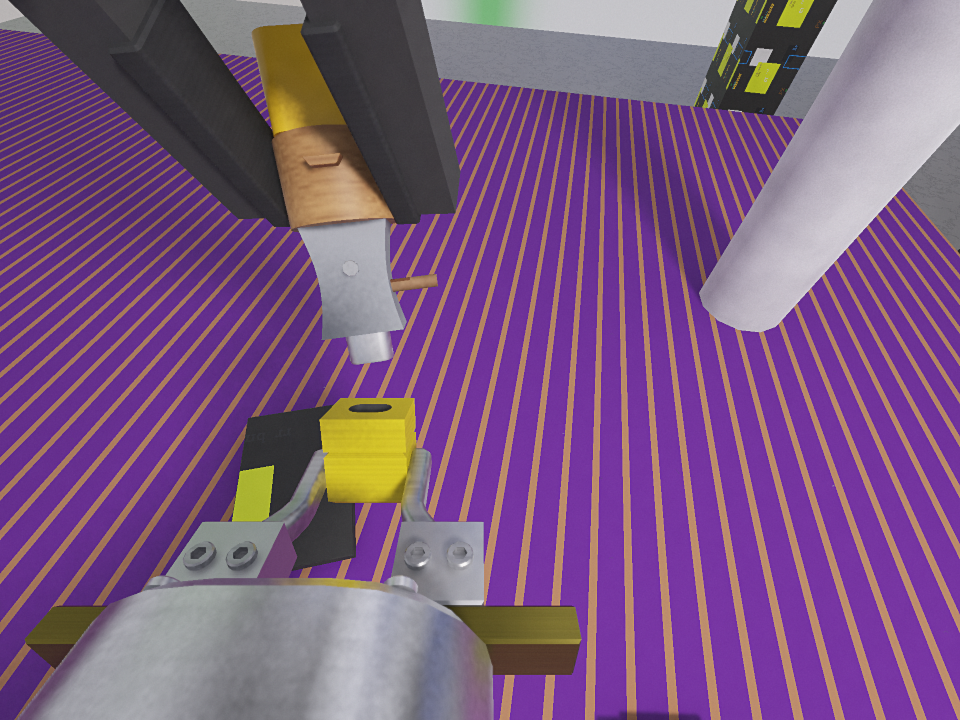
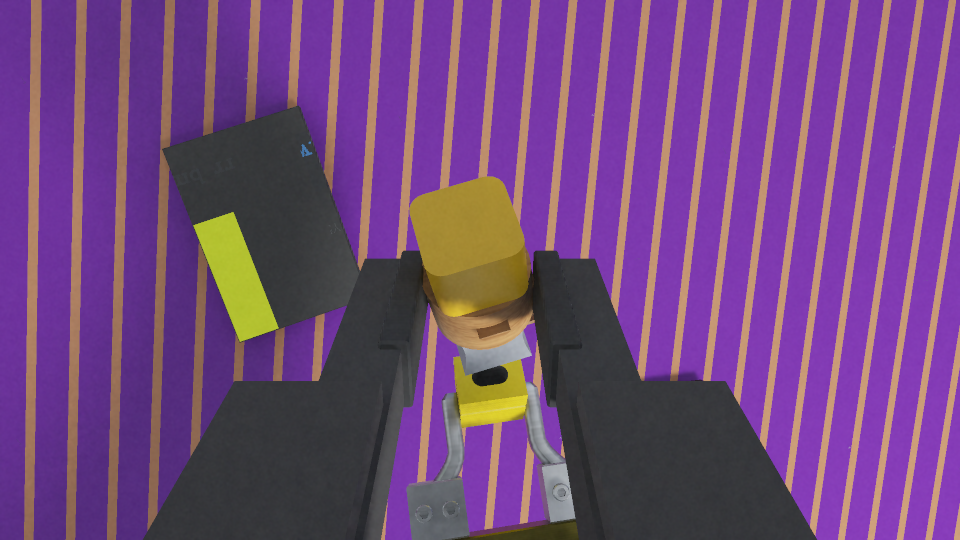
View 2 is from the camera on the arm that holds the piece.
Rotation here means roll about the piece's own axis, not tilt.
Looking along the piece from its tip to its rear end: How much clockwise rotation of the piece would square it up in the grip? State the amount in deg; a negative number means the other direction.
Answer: -16
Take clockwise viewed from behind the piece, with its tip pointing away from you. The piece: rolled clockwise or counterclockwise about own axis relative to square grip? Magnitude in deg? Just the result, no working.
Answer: Counterclockwise, 16 degrees
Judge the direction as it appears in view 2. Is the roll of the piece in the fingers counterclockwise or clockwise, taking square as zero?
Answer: Counterclockwise
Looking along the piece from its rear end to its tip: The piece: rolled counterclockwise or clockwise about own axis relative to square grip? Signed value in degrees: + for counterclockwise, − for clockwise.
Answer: 16
